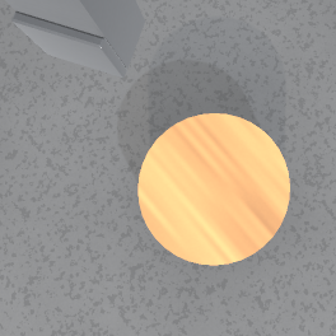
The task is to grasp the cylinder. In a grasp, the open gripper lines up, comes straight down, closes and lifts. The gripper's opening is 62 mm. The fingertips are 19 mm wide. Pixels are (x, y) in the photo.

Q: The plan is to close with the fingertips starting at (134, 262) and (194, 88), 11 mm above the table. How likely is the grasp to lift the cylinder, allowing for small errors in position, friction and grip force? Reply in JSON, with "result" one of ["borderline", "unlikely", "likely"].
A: {"result": "borderline"}
